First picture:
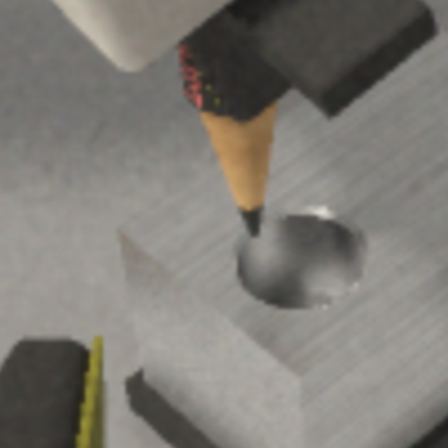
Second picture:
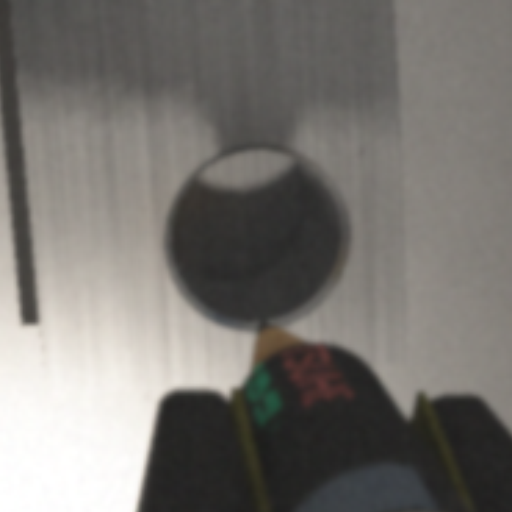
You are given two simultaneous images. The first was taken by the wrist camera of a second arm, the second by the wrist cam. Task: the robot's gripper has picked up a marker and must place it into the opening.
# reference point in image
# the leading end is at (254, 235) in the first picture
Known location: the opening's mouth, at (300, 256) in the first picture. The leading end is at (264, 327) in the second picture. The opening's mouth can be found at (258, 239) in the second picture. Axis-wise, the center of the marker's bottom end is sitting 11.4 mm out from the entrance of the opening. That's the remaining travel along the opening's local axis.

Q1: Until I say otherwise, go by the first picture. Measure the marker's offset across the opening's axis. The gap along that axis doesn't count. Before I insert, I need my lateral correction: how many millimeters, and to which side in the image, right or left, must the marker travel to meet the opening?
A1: 8 mm, right
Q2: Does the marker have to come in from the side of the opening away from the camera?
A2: No
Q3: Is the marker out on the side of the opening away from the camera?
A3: No
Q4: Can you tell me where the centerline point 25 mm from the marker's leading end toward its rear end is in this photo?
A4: (241, 130)
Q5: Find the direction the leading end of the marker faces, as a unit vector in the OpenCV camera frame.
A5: [0.10, 0.71, 0.70]
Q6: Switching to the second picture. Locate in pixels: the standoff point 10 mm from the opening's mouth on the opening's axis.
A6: (272, 256)
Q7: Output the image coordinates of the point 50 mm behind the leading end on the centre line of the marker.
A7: (335, 472)
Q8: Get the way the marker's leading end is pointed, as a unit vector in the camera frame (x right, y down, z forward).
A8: [0.07, -0.24, 0.97]
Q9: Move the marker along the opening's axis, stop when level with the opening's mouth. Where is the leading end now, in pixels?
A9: (249, 304)
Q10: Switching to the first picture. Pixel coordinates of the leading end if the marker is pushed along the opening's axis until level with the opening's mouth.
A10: (258, 277)
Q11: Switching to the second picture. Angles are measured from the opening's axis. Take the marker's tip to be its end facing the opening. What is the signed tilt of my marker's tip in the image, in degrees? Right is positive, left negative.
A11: 2°
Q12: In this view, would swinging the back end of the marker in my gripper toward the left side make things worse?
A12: Yes
